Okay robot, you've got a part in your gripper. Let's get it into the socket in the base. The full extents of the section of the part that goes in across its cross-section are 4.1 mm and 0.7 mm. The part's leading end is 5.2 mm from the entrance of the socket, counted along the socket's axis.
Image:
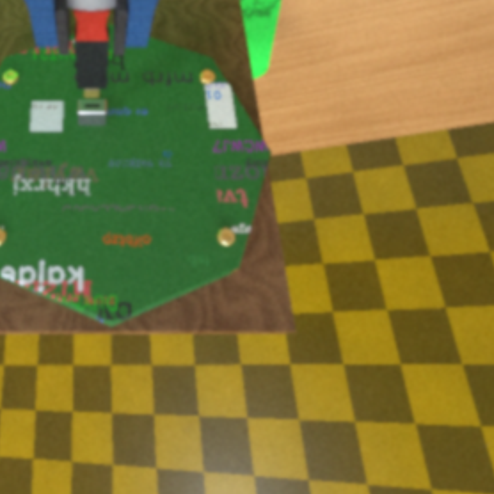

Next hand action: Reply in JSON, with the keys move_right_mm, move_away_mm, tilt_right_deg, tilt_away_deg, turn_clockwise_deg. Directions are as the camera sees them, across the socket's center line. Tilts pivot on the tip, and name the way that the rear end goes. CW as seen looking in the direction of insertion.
{"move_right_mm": 0.0, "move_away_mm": 0.0, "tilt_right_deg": 0, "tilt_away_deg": 0, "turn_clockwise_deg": 0}
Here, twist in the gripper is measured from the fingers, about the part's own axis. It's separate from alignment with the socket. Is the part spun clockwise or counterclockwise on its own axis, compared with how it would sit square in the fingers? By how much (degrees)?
Can't tell exactly from this view: probably between 25 degrees clockwise and 9 degrees counterclockwise. A closer look or another angle would help.
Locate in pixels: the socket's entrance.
(92, 105)
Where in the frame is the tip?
(92, 96)
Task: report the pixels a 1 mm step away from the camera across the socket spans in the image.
3.0
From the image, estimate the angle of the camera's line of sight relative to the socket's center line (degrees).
30
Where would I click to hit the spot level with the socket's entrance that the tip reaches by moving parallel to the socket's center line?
(92, 105)
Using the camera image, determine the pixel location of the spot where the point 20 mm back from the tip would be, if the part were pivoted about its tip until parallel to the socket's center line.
(91, 55)
